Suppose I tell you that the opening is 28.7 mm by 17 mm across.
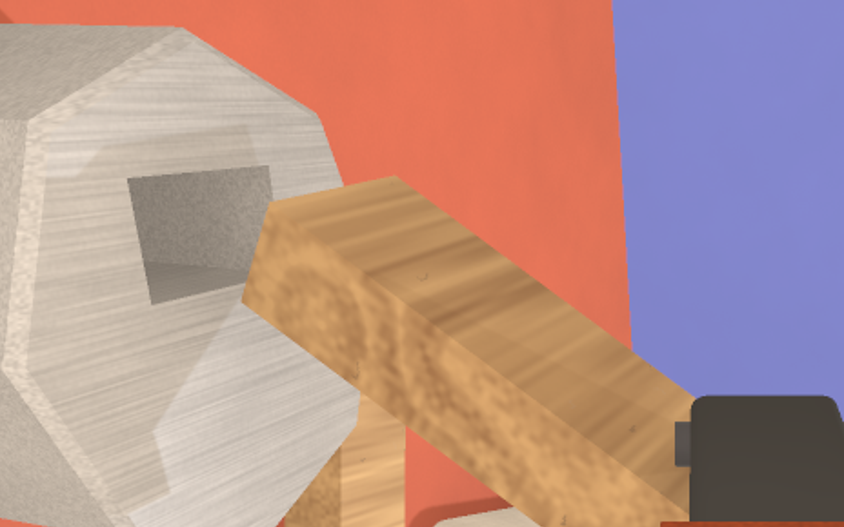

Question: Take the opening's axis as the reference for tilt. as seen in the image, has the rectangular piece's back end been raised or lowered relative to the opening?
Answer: it's been lowered.
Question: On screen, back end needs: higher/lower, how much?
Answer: Higher, 30°
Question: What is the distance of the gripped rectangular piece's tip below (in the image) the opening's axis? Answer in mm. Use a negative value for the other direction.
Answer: -1
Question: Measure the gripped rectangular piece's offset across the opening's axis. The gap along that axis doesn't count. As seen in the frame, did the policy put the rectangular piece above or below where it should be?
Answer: Above
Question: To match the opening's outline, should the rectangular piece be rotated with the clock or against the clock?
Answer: with
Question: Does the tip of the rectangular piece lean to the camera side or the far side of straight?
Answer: It leans to the camera side, by 4°.
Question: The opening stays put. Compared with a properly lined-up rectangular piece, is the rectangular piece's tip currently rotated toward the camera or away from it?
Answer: The tip is rotated 4° toward the camera.
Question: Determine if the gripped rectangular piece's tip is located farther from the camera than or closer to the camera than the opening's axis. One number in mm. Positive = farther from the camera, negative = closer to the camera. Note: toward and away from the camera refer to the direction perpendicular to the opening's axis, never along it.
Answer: 4
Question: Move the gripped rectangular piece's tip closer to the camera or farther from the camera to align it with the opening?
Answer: closer
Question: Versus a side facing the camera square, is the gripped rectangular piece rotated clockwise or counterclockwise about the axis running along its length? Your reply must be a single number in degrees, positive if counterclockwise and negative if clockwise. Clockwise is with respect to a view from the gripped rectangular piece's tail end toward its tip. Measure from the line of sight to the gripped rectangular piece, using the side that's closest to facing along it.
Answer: 32
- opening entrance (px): (213, 231)
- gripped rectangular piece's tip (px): (321, 235)
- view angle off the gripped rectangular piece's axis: 63°
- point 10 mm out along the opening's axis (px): (269, 235)
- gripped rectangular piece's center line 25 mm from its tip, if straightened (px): (470, 247)
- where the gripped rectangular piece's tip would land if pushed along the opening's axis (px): (234, 228)
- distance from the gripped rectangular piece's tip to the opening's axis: 4 mm
